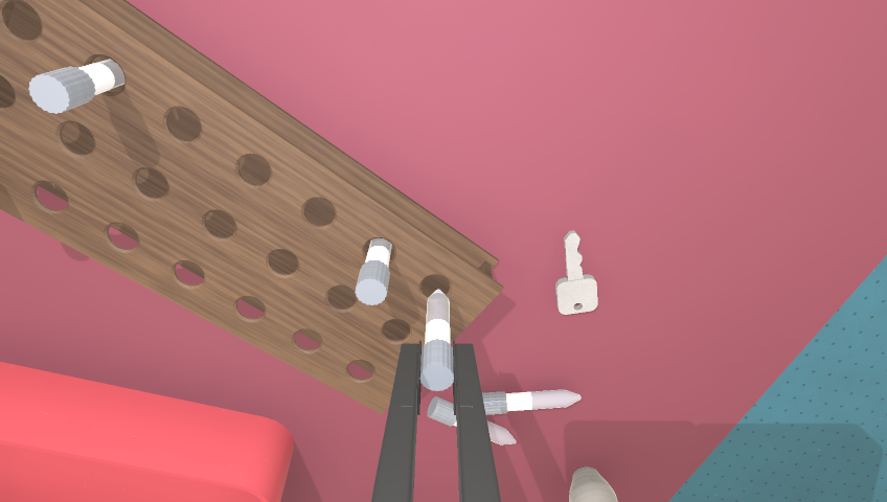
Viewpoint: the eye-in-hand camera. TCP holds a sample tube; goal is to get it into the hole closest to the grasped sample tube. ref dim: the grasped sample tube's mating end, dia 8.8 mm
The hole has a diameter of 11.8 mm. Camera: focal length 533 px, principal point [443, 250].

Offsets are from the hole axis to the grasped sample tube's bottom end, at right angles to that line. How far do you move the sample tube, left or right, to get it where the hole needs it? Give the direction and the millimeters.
1.3 mm left
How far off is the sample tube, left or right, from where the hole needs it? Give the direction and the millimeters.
1.3 mm right
